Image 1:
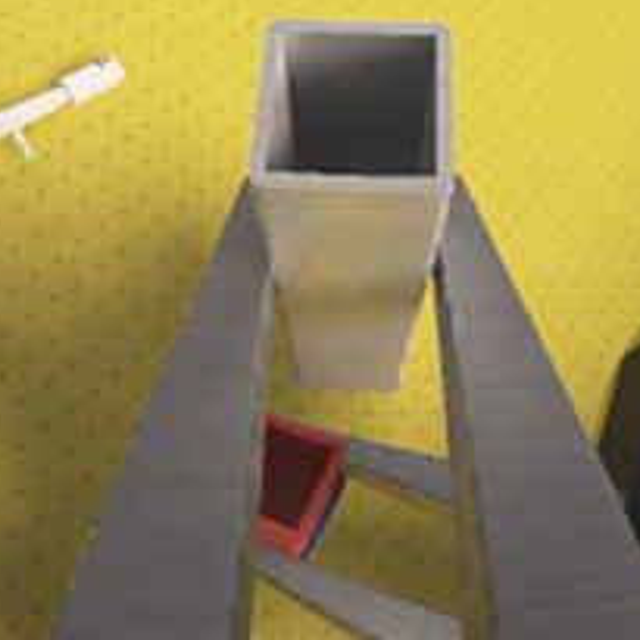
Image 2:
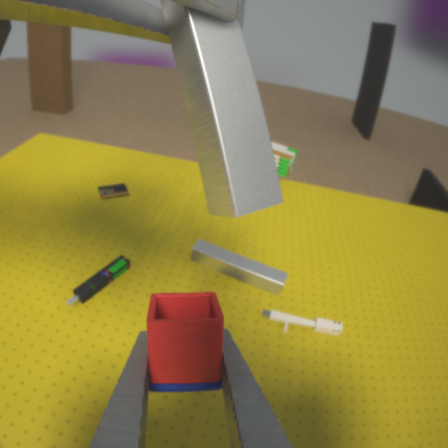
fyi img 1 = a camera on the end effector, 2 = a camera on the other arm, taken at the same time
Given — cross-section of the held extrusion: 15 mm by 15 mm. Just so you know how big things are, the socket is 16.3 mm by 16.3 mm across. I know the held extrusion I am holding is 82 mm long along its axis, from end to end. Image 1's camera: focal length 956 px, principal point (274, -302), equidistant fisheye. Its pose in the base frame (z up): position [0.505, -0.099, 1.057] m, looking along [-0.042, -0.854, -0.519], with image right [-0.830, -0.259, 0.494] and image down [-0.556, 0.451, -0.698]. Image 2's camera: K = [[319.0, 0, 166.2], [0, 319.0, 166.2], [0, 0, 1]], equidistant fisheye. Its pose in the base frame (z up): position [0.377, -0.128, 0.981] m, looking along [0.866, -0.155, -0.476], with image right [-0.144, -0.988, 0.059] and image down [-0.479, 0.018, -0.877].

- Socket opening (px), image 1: (270, 470)
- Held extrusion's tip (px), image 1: (351, 345)
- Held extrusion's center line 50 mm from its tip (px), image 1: (353, 239)
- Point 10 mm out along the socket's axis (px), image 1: (271, 454)
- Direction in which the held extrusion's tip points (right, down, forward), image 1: [0.06, 0.78, 0.62]
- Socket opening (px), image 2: (184, 305)
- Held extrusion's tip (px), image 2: (245, 208)
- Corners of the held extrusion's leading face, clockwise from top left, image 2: (207, 214), (252, 201), (285, 201), (235, 217)
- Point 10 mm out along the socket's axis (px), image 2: (184, 273)
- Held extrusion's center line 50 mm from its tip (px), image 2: (202, 27)
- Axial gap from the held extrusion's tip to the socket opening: 28.8 mm
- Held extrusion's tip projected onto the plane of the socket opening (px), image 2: (242, 310)
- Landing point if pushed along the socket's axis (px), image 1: (336, 406)

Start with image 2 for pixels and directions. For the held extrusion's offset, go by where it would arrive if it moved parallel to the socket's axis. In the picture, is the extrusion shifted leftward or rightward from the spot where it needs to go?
It's shifted rightward.

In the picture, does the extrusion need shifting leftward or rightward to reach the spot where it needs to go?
It needs shifting leftward.

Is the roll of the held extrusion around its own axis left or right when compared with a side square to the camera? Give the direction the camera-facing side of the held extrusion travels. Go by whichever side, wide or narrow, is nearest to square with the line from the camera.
Right

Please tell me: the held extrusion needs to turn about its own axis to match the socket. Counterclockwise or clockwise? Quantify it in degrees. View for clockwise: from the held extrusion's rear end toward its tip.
Clockwise, 19°

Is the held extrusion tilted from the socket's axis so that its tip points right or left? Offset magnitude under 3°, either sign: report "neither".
Right

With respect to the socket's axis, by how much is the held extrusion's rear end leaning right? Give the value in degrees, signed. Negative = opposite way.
-11

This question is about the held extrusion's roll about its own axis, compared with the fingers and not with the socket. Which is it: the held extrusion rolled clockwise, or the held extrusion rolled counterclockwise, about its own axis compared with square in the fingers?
Clockwise

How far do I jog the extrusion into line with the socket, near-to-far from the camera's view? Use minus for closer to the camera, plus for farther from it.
+3.0 mm

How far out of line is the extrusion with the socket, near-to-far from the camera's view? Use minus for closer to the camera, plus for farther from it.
-3.0 mm
